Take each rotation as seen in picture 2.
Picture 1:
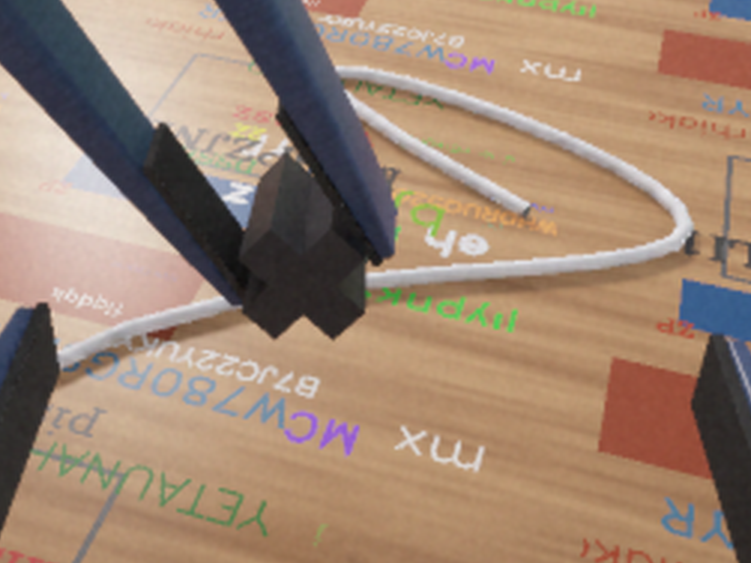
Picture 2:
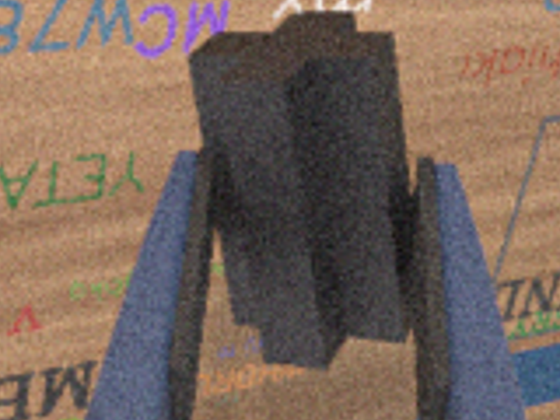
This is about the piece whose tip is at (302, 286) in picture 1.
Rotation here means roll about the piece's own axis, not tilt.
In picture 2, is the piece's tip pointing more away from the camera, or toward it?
Away
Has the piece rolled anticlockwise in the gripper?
No
